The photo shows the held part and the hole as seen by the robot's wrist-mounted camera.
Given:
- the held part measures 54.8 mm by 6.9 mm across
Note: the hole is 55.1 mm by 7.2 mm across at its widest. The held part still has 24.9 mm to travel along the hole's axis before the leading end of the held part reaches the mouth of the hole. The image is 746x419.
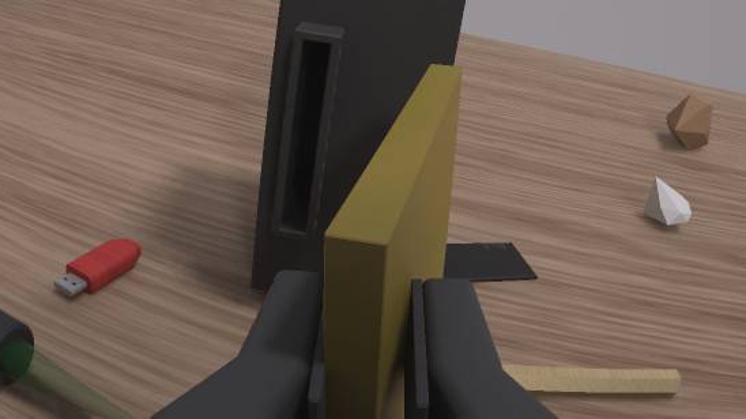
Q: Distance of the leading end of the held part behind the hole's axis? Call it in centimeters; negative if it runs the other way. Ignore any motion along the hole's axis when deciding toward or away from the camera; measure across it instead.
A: -0.3

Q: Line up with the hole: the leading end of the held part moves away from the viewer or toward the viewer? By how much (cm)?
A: 0.3 cm away

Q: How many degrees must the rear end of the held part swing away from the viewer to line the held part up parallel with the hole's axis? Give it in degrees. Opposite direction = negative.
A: 1

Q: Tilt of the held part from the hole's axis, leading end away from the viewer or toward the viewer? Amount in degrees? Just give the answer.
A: 1 deg away

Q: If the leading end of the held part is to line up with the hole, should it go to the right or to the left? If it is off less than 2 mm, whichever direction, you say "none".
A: Left

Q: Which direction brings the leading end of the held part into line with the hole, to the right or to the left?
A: Left

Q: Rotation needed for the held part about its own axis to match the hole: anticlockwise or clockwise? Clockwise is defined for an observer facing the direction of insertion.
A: Clockwise

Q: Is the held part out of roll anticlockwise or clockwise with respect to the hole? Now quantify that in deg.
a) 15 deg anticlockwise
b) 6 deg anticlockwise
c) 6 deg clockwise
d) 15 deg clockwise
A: b

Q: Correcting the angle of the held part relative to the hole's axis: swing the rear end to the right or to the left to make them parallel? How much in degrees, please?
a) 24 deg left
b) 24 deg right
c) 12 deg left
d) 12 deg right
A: d

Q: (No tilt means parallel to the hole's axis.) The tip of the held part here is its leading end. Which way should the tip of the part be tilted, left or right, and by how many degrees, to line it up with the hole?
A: Left, 12 degrees

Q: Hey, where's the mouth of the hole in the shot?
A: [303, 142]

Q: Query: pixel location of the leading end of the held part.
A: [437, 181]

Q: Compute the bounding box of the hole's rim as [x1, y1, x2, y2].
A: [280, 40, 330, 233]

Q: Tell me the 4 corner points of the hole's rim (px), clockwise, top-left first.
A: [302, 40], [330, 44], [305, 233], [280, 229]

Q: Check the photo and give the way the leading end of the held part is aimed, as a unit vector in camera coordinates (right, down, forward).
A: [0.21, -0.21, 0.96]

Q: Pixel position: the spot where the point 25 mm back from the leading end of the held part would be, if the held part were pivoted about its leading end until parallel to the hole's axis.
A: [446, 235]

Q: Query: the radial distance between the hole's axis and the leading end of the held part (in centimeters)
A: 3.4
